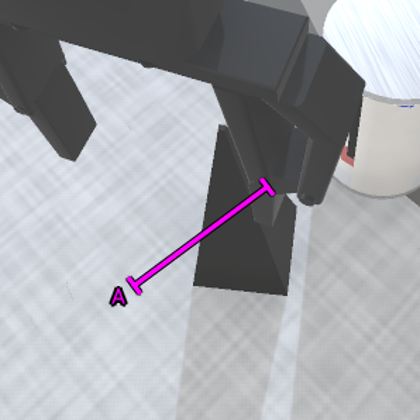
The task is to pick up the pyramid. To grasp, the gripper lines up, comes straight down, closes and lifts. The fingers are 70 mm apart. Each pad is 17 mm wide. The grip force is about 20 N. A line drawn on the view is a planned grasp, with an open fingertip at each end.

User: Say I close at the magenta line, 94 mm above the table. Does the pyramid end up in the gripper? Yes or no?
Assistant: No
